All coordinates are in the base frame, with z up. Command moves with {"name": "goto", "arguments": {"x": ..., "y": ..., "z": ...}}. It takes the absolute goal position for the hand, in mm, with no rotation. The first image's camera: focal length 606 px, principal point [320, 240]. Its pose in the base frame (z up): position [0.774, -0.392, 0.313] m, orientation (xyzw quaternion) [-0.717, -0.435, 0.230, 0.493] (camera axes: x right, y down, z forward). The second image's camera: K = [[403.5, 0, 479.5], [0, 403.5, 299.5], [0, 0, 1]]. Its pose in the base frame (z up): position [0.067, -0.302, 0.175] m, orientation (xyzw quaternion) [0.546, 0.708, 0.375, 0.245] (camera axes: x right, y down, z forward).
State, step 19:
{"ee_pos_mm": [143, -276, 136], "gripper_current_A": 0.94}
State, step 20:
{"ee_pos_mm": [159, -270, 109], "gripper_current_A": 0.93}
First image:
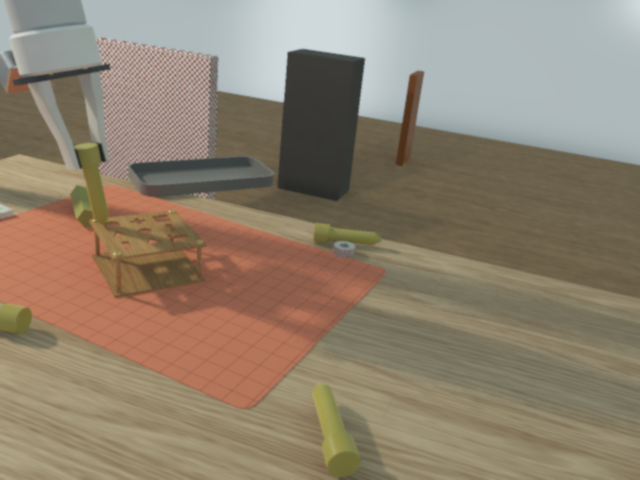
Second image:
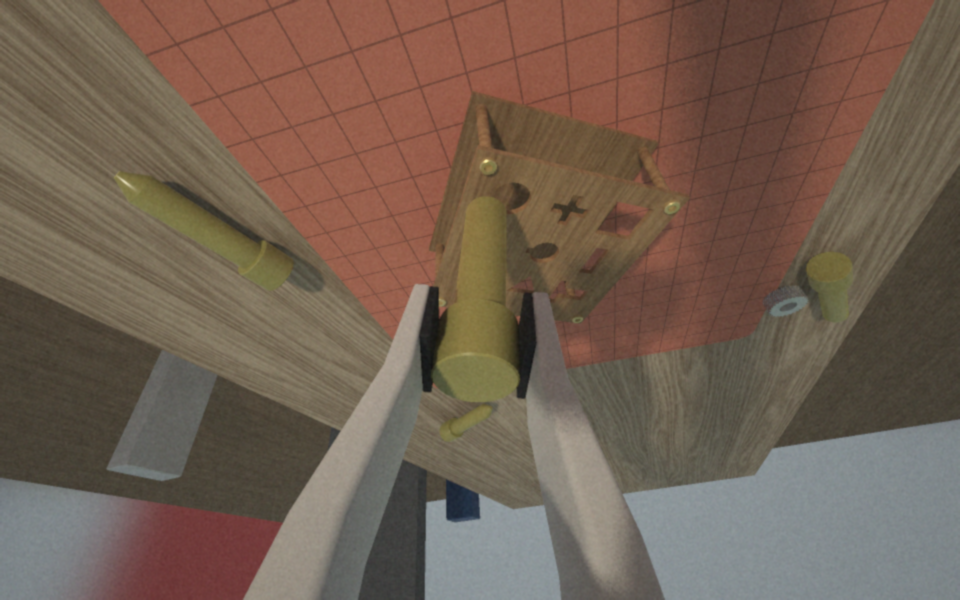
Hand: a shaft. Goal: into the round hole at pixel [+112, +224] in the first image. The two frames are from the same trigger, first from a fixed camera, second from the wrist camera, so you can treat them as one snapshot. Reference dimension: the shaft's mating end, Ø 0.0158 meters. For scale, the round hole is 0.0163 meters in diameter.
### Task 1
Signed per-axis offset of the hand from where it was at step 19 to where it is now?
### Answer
[16, 6, -27]
